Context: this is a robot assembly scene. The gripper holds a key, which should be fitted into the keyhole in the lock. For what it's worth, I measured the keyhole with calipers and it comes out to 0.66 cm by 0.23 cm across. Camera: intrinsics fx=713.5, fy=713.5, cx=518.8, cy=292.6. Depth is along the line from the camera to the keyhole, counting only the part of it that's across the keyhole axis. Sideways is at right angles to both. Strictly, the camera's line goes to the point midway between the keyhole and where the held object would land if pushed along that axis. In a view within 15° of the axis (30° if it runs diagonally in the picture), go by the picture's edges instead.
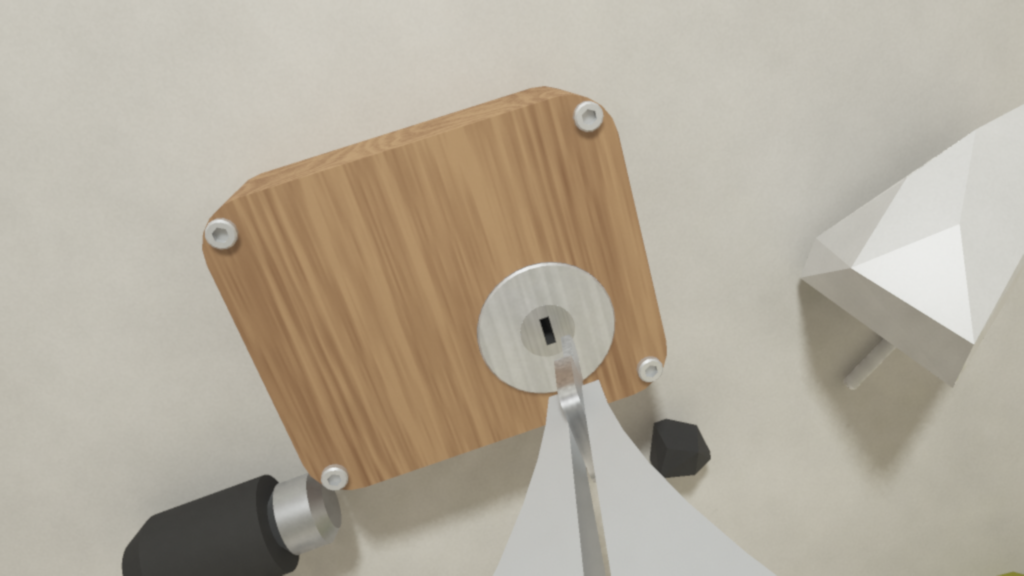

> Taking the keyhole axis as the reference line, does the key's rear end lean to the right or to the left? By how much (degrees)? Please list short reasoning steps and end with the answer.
Tip at [569, 343]
30 mm back along its center line: [580, 409]
If it were straight, that would be at [608, 410]
The difference has a component of 23.5 px to the left
At about 5.68 px/mm, that's 23.5 / 5.68 = 4.1 mm
Its rear end leans asin(4.1 / 30) = 8° that way, so its tip points to the right
Answer: Left, 8°
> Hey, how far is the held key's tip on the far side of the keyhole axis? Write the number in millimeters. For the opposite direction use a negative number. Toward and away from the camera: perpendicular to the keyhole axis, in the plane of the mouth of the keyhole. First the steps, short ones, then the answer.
Tip at [569, 343], keyhole at [547, 330]
Gap along the axis ≈ 4.7 mm
Pushed straight in, it lands at [564, 334]
Its miss has a component of 11.5 px further from the camera
Scale that way ≈ 4.08 px/mm
Offset = 11.5 / 4.08 = 2.8 mm
Answer: 2.8
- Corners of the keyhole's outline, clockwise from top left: [538, 319], [548, 316], [556, 342], [546, 345]
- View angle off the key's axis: 23°
